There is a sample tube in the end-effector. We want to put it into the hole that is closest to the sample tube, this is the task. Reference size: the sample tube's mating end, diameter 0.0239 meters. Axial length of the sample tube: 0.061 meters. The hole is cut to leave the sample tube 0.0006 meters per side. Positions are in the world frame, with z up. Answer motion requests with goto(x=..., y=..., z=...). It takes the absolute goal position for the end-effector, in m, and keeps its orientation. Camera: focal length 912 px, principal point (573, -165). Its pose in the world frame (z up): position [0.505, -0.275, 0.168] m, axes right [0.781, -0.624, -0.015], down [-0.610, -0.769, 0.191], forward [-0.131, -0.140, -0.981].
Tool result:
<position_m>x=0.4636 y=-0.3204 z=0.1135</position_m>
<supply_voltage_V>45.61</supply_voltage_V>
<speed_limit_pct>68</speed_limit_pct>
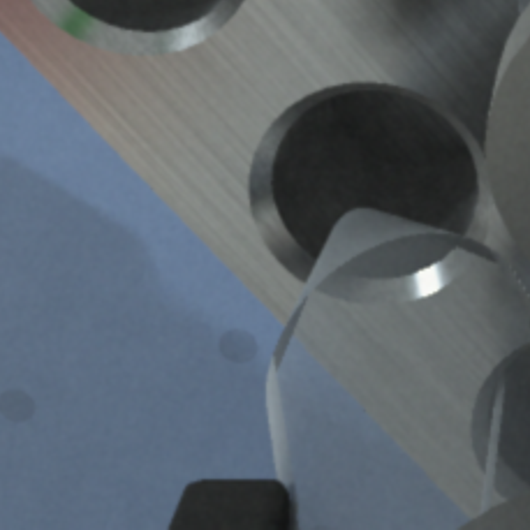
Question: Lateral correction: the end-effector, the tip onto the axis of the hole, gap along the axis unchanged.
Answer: goto(x=0.4636, y=-0.3200, z=0.1135)
